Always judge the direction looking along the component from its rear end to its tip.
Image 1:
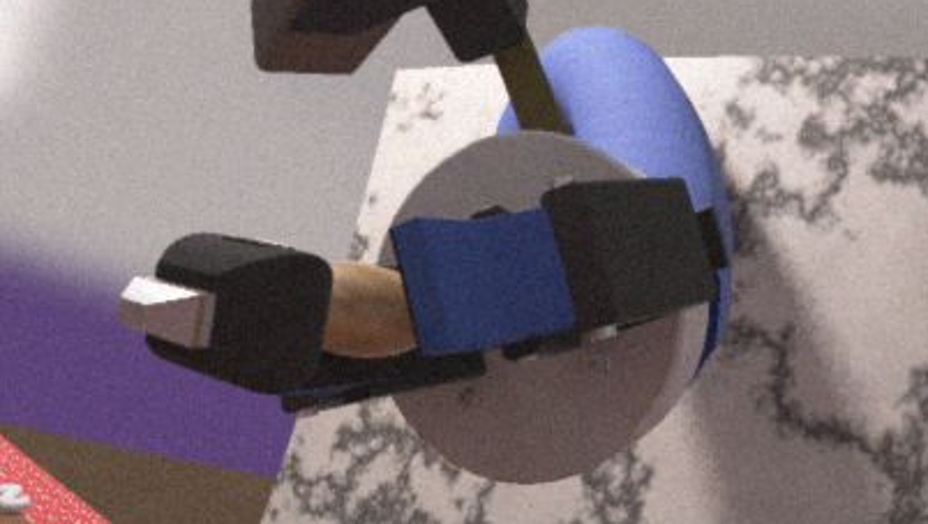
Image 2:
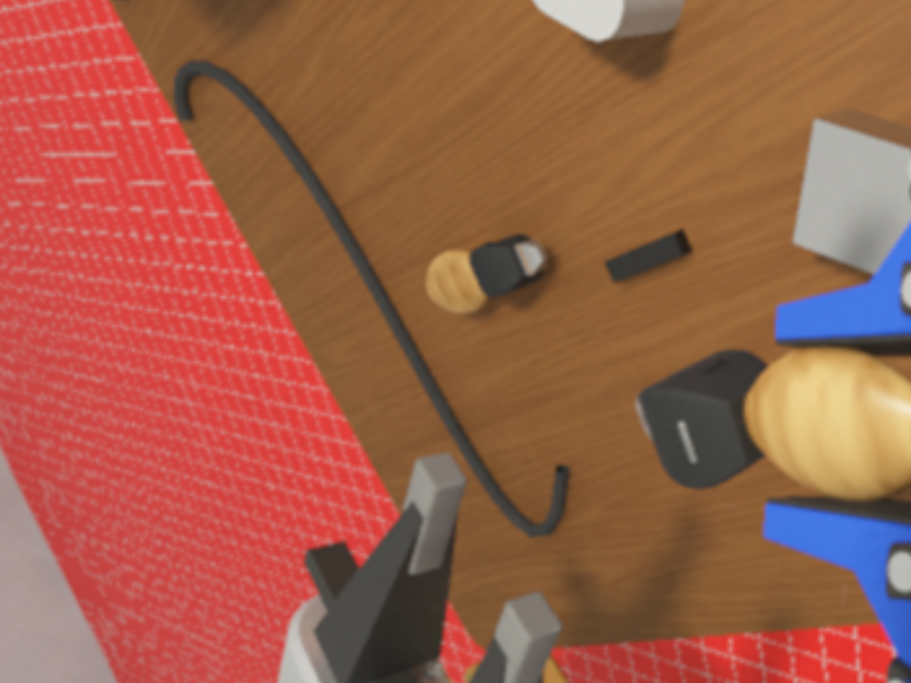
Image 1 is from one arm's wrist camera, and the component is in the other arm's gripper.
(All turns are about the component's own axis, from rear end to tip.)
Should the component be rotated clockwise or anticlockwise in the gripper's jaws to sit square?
clockwise
